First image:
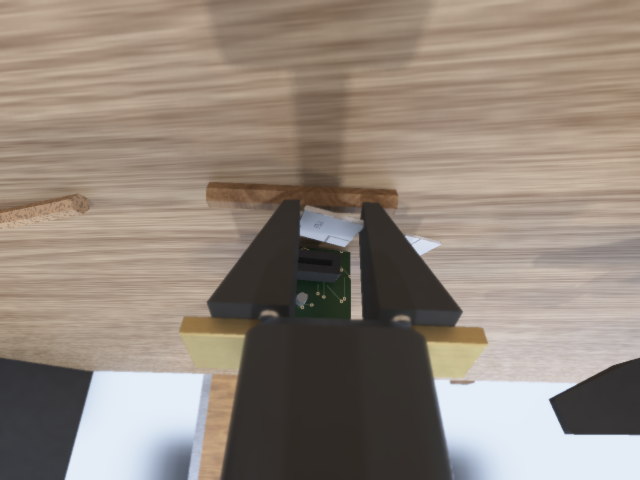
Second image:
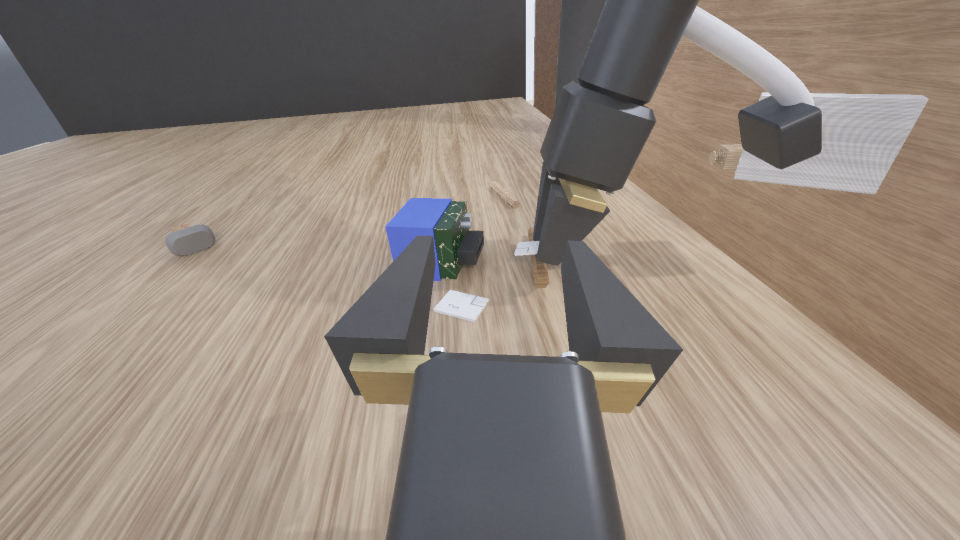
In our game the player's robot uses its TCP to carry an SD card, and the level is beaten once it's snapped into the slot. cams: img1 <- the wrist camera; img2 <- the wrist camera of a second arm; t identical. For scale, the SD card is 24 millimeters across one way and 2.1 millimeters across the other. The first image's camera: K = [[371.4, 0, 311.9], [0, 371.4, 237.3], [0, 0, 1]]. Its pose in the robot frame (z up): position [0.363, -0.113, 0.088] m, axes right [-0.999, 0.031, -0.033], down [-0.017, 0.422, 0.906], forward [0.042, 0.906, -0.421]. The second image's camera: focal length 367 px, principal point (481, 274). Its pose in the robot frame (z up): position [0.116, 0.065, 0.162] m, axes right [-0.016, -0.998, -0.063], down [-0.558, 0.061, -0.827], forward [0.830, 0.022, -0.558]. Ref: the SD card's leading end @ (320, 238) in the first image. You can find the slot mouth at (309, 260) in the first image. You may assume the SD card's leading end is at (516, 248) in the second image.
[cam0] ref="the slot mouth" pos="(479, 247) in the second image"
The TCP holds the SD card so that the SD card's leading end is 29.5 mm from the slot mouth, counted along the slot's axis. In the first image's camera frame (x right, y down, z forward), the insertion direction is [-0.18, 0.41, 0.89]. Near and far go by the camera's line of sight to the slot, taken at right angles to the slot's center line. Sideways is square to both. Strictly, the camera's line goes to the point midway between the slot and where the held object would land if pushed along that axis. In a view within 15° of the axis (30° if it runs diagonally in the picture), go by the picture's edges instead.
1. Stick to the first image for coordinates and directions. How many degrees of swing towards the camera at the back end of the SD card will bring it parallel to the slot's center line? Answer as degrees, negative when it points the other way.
-8
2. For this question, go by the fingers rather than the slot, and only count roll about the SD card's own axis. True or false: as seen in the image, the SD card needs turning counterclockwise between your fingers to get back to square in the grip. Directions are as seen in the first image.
True
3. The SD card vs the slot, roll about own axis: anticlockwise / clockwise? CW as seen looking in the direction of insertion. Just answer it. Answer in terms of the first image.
clockwise
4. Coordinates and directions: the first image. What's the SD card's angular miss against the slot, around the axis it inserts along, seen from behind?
9 degrees clockwise
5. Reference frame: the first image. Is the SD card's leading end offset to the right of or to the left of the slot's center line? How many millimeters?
0 mm
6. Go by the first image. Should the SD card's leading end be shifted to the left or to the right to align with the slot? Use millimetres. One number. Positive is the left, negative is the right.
0
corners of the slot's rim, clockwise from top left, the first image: (285, 255), (332, 260), (332, 266), (285, 261)
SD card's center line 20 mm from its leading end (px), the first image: (329, 225)
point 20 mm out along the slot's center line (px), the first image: (316, 246)
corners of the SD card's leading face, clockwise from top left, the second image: (518, 242), (518, 244), (514, 255), (514, 253)
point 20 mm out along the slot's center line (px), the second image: (504, 248)
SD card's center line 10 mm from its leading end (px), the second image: (529, 247)
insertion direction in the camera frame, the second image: [-0.98, -0.06, 0.20]
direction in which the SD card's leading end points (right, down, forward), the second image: [-0.96, 0.06, 0.27]
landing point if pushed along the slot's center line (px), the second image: (479, 247)
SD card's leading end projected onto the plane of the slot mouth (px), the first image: (309, 261)
